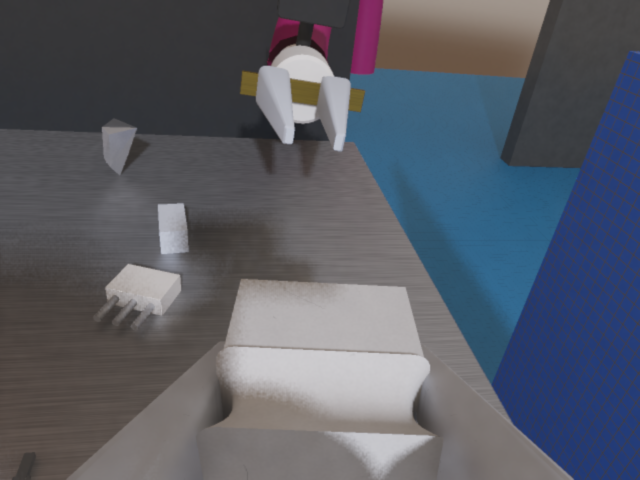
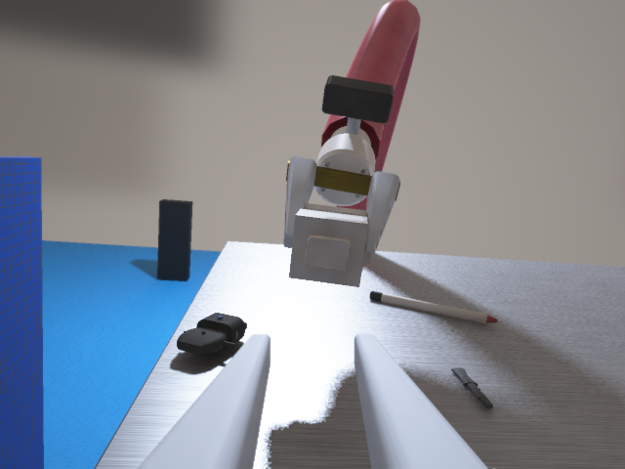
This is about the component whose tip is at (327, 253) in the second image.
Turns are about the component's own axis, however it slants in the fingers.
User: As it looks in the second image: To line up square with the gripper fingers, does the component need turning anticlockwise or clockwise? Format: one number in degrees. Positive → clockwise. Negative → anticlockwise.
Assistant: 3

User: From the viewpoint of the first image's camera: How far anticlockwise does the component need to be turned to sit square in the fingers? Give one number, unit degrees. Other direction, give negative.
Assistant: 3
